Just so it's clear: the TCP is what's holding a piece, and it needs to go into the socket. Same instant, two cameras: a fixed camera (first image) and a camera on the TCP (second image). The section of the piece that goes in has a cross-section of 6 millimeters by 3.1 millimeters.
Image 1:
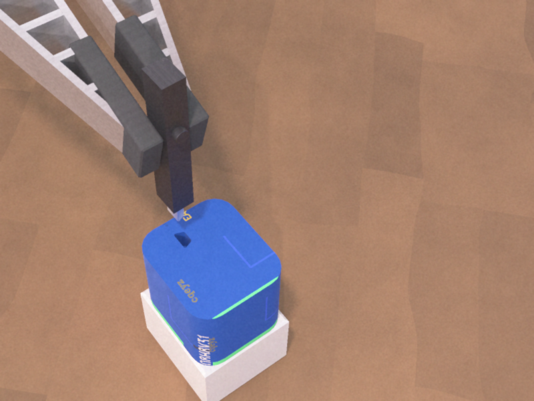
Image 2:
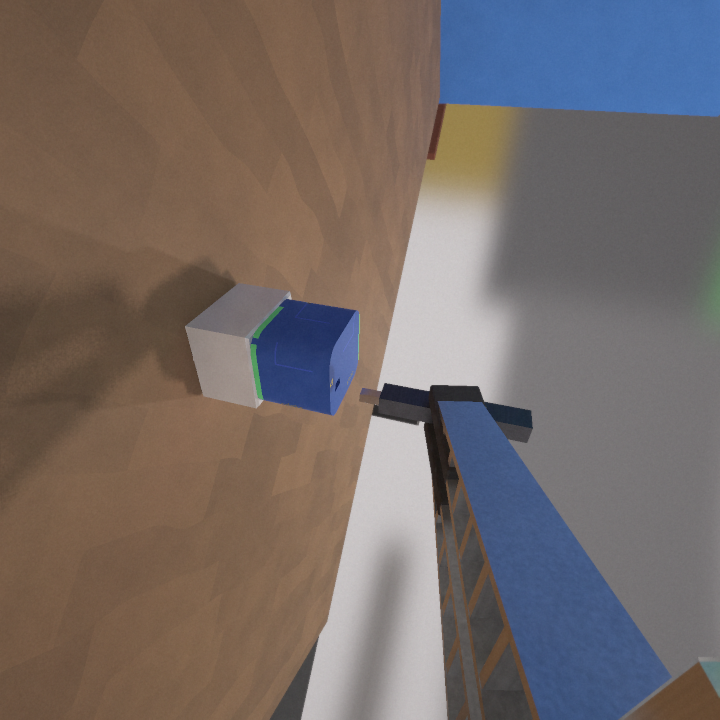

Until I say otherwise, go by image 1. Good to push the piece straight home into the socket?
Not yet. Shift the piece 1.3 mm right and 2.6 mm towards the camera. Then guide it straight in.
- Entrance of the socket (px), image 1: (183, 238)
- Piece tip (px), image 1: (176, 213)
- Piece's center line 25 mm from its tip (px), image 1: (171, 162)
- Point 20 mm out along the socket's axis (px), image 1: (179, 200)
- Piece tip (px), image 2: (361, 393)
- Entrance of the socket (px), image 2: (337, 383)
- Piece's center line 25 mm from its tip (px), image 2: (427, 406)
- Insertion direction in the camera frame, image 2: [-0.96, -0.18, 0.22]
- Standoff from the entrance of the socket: 10.3 mm
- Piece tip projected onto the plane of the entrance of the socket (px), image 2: (335, 388)
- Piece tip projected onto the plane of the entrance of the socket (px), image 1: (178, 232)
